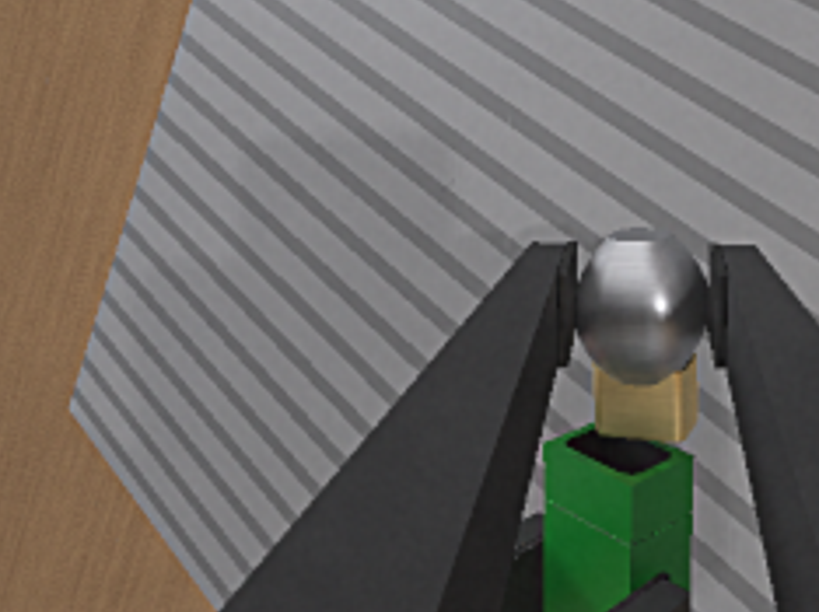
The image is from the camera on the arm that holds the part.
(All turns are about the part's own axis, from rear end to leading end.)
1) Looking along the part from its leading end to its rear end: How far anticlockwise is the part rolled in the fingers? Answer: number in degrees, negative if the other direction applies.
18
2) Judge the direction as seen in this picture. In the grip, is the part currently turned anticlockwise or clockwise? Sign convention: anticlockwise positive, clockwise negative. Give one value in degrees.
-18
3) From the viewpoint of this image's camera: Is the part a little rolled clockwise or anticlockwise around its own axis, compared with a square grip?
clockwise
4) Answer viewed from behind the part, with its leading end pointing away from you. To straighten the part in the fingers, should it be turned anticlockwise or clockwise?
anticlockwise
